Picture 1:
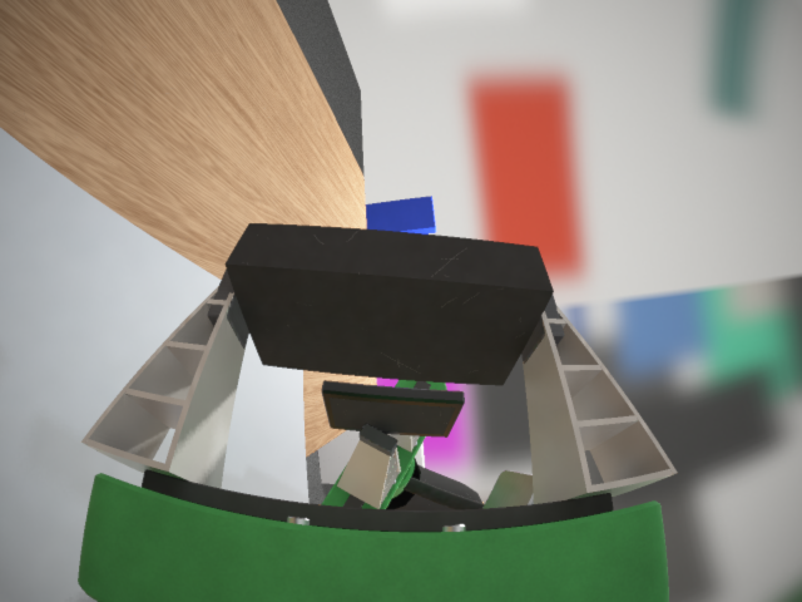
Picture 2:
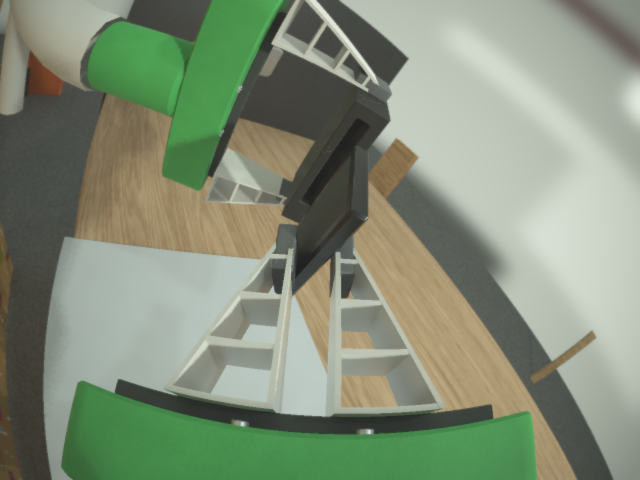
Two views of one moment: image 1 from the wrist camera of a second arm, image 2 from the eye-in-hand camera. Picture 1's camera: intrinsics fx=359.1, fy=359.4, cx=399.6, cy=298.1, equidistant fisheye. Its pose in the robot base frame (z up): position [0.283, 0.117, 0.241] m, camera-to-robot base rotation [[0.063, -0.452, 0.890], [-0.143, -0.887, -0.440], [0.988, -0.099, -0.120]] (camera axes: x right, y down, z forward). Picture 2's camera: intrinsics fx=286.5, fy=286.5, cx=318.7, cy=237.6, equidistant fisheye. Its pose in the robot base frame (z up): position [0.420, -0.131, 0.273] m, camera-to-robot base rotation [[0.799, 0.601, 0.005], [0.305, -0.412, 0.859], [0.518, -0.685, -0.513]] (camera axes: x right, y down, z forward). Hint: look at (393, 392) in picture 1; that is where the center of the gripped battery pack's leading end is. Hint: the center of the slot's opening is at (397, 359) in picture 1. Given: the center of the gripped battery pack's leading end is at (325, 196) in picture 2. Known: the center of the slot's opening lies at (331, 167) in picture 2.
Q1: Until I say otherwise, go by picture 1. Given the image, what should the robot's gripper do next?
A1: It's lined up and straight, so push it straight in.

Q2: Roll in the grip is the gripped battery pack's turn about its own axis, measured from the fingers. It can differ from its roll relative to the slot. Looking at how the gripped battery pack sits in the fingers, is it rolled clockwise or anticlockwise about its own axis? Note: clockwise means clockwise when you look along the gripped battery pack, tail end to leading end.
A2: Clockwise
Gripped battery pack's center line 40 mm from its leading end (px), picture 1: (389, 425)
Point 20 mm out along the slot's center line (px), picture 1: (394, 383)
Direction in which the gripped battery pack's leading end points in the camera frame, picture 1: [0.07, -0.69, -0.72]
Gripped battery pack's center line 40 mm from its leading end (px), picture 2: (314, 255)
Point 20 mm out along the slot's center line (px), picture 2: (327, 187)
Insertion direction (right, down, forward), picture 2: [0.13, -0.73, 0.67]
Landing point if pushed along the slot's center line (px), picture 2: (331, 167)
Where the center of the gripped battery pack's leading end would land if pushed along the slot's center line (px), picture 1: (397, 359)
